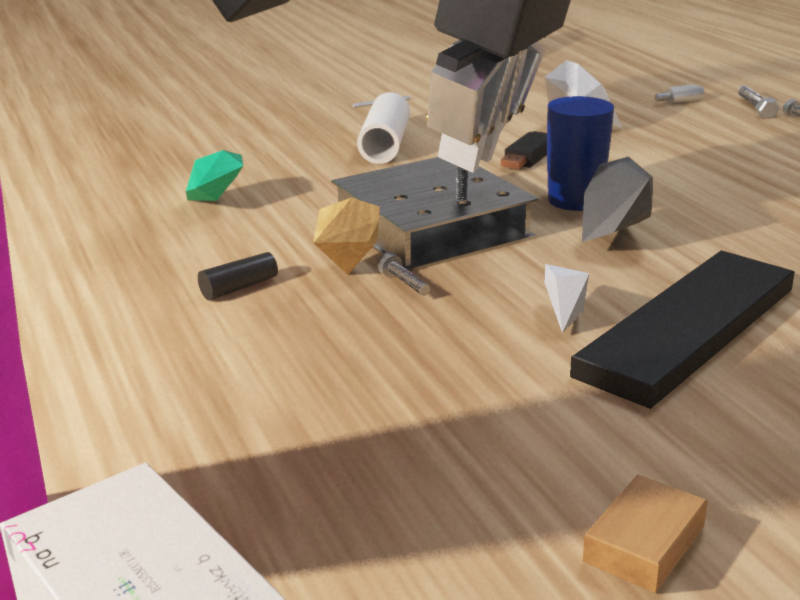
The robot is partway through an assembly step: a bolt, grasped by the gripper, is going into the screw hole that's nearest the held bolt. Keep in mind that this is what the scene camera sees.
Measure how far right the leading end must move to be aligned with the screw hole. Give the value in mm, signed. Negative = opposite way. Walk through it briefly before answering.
Leading end at (461, 199), screw hole at (464, 203)
Gap along the axis ≈ 0.3 mm
Pushed straight in, it lands at (461, 200)
Its miss has a component of 3.1 px left
Scale that way ≈ 1.96 px/mm
Offset = 3.1 / 1.96 = 1.6 mm
Answer: +1.6

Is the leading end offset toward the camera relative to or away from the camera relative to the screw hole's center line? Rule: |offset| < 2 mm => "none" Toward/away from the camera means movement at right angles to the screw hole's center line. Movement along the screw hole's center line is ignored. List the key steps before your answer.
Leading end at (461, 199), screw hole at (464, 203)
Gap along the axis ≈ 0.3 mm
Pushed straight in, it lands at (461, 200)
Its miss has a component of 2.9 px away from the camera
Scale that way ≈ 0.75 px/mm
Offset = 2.9 / 0.75 = 3.9 mm
Answer: Away

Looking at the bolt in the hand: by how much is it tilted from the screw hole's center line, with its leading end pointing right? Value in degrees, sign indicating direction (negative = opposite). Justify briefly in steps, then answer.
Leading end at (461, 199)
10 mm back along its center line: (461, 181)
If it were straight, that would be at (461, 181)
The difference has a component of 0.5 px right
At about 1.97 px/mm, that's 0.5 / 1.97 = 0.3 mm
Its upper end leans asin(0.3 / 10) = 2° that way, so its leading end points left
Answer: -2

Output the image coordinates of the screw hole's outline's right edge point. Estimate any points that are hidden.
(471, 203)

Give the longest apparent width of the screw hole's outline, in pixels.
15

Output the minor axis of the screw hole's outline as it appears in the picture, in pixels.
6

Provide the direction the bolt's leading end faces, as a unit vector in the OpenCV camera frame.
[-0.01, 0.91, 0.42]
